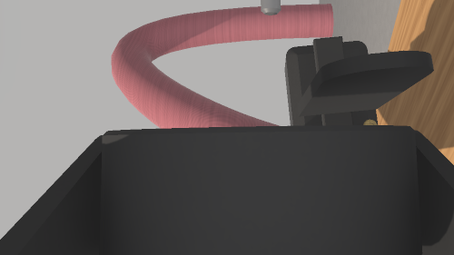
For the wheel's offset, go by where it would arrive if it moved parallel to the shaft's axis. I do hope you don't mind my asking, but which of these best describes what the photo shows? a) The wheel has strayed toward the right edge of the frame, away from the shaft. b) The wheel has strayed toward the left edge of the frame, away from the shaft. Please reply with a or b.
b
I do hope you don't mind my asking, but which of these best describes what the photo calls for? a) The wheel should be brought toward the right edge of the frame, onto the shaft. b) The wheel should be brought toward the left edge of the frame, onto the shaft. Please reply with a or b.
a
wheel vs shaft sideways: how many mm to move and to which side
3 mm, right
